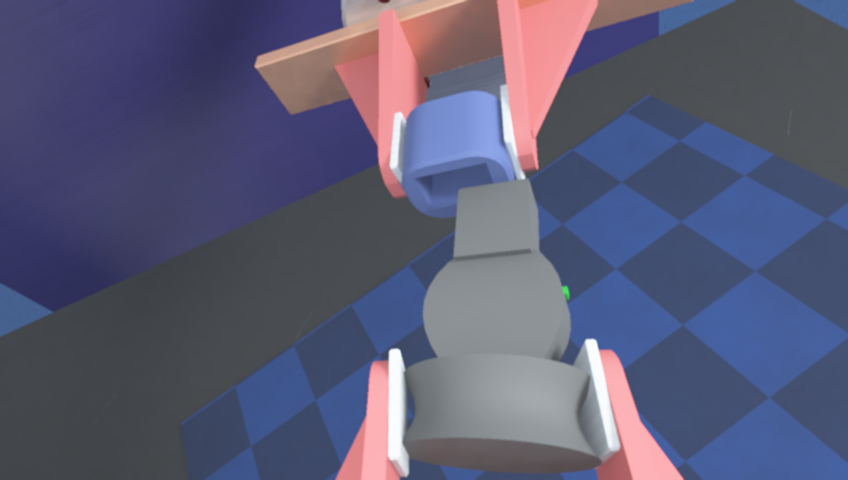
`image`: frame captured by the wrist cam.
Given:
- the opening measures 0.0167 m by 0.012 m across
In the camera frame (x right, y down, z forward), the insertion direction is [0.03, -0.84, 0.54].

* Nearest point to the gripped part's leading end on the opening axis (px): [457, 190]
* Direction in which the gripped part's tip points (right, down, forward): [0.09, -0.85, 0.52]
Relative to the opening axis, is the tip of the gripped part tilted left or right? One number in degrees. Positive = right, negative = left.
4
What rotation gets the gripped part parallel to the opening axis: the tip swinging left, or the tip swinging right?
Left
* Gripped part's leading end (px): [498, 198]
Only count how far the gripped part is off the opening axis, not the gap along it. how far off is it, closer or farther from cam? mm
farther, 3.5 mm
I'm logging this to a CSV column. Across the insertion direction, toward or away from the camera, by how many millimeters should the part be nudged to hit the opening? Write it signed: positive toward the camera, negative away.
3.5
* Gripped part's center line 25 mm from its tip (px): [497, 293]
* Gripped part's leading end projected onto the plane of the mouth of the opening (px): [498, 194]
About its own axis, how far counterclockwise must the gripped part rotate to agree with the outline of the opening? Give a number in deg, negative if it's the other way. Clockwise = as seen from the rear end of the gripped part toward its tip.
-1
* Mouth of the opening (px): [457, 187]
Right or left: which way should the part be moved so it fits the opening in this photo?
left
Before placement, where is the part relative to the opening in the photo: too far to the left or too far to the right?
It's too far to the right.
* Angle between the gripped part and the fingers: 7 degrees
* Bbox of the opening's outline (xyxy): [414, 162, 498, 209]
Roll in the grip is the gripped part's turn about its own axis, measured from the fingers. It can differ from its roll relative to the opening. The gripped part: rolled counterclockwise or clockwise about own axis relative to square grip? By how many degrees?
17 degrees counterclockwise
